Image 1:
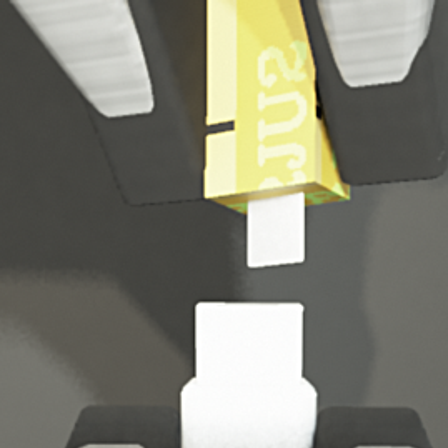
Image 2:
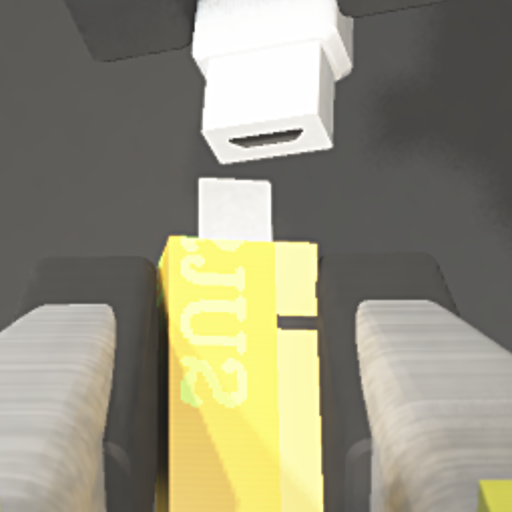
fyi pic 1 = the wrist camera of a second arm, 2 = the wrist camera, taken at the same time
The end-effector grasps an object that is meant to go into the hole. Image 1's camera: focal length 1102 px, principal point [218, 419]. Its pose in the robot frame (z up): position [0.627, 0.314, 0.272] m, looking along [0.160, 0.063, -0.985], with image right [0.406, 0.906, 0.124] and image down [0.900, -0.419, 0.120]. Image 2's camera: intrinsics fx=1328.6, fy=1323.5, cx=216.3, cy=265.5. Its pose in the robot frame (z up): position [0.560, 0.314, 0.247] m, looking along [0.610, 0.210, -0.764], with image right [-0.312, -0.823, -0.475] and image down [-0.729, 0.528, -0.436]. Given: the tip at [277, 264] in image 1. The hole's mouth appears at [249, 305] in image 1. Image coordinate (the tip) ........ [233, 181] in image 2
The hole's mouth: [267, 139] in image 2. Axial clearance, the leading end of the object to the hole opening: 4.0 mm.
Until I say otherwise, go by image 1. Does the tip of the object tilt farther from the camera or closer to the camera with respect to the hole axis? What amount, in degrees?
closer, 13°

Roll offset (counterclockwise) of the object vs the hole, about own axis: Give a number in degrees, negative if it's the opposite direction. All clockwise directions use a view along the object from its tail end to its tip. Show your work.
Across its tip, its midline runs from [251, 267] to [305, 261]
Matched to the hole, that would run from [247, 264] to [308, 264]
So it's rolled about 30° clockwise
Final answer: -30

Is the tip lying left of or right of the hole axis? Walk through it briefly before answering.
Tip at [277, 264], hole at [249, 305]
Gap along the axis ≈ 4.0 mm
Pushed straight in, it lands at [277, 305]
Its miss has a component of 27.9 px right
Scale that way ≈ 10.1 px/mm
Offset = 27.9 / 10.1 = 2.8 mm
Final answer: right

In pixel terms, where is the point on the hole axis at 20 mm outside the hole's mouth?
[250, 96]

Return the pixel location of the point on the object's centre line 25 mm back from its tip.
[278, 16]

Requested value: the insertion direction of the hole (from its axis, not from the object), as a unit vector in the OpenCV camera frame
[0.00, 0.99, 0.16]

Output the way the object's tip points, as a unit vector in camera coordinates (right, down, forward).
[-0.01, 1.00, -0.06]

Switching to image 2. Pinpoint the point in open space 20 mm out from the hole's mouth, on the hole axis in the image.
[254, 348]

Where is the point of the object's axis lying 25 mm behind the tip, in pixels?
[237, 477]

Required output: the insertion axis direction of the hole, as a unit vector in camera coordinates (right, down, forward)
[0.07, -0.86, 0.50]

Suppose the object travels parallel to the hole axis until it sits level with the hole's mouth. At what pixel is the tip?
[236, 143]
